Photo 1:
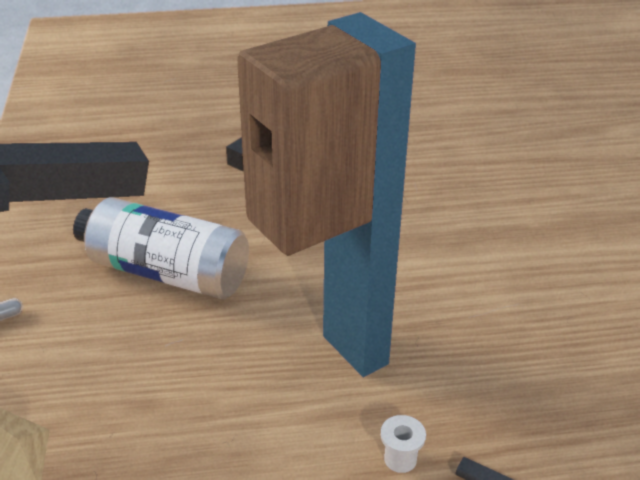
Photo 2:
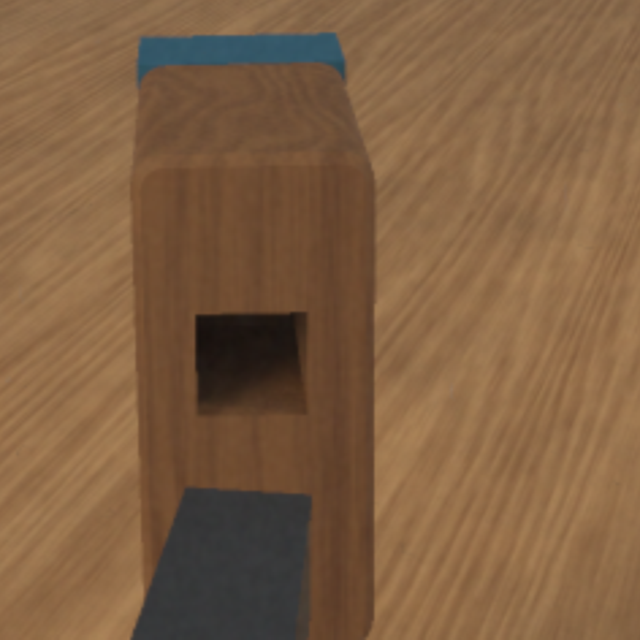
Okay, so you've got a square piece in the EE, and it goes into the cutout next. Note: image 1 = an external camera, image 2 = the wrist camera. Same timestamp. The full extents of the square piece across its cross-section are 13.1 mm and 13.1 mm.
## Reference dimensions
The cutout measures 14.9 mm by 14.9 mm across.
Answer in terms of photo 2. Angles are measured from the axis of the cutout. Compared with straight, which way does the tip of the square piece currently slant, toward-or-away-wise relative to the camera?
Away from the camera
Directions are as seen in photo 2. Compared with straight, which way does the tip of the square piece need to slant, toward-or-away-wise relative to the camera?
Toward the camera
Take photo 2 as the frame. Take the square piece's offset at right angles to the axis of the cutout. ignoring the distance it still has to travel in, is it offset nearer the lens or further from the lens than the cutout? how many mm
nearer the lens, 3 mm
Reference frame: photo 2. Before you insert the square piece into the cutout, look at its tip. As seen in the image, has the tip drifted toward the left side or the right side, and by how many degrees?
The right side, 5.9 degrees
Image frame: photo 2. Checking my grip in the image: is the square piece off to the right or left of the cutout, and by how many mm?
Left, 2 mm
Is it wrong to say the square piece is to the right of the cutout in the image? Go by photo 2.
Yes
